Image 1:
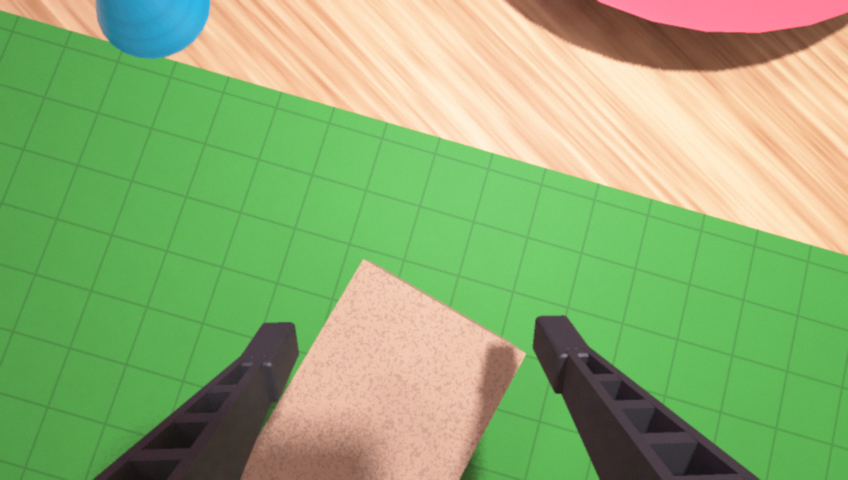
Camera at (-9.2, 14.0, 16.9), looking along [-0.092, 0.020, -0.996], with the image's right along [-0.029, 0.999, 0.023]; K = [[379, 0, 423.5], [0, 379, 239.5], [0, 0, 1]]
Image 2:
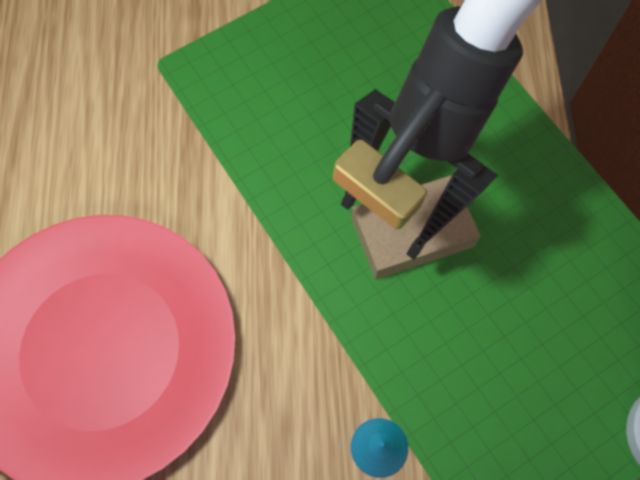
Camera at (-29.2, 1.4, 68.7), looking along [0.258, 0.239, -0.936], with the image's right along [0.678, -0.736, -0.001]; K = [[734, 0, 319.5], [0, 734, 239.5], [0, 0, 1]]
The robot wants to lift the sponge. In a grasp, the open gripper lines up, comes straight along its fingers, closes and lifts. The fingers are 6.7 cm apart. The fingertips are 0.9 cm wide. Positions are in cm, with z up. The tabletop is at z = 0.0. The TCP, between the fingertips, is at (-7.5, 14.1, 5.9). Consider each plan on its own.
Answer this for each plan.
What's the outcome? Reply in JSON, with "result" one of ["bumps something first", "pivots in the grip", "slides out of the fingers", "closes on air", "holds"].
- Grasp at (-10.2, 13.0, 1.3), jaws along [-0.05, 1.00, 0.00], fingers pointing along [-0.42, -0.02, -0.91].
{"result": "slides out of the fingers"}
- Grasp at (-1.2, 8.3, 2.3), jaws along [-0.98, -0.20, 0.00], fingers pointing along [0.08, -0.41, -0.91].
{"result": "slides out of the fingers"}
